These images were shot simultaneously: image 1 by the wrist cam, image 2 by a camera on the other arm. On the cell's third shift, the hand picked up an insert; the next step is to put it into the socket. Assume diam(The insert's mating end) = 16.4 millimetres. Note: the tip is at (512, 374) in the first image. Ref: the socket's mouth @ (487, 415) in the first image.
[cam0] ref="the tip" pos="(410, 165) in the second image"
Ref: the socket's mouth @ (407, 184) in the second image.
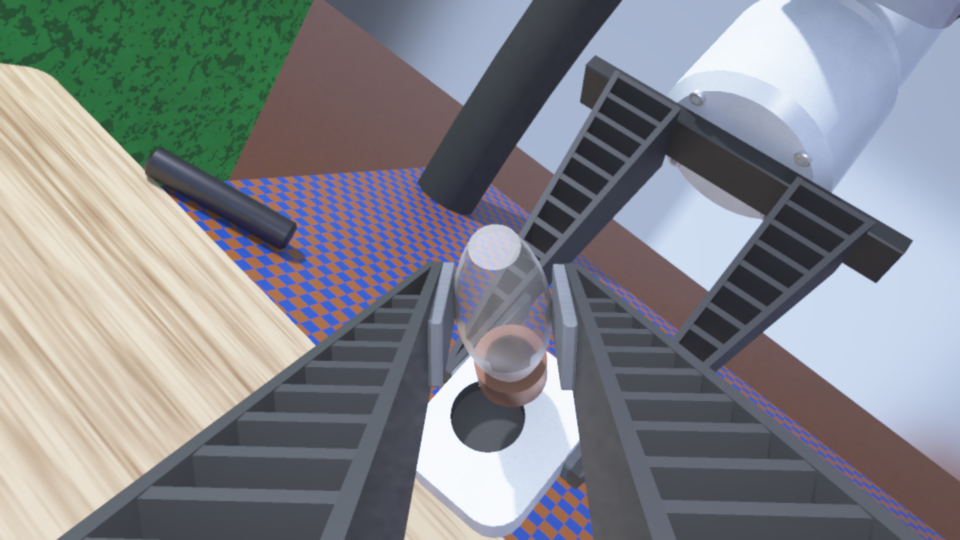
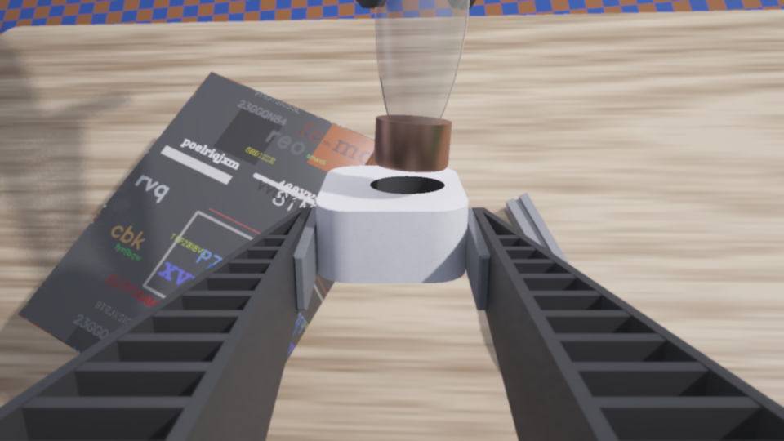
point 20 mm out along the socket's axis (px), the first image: (486, 387)
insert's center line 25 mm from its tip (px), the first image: (506, 330)
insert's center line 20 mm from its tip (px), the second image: (417, 71)
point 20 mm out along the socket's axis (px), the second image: (408, 98)
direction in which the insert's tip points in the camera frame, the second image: [-0.06, 0.96, 0.27]
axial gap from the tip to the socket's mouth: 7 mm
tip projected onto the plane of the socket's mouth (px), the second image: (410, 195)
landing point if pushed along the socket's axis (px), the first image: (512, 384)
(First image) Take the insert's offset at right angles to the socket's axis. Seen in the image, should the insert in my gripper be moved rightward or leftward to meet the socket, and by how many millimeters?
Leftward, 6 mm
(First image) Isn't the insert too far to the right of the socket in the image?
Yes
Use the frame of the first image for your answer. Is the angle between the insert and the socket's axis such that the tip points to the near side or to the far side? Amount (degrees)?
1 degree to the near side
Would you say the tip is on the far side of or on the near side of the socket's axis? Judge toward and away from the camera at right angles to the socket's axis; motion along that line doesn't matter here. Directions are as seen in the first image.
far side
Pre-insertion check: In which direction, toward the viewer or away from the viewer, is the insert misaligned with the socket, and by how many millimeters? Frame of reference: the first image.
Away from the viewer, 8 mm
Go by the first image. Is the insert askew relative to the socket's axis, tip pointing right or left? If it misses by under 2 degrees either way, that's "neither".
right
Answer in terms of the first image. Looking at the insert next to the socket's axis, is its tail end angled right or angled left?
left
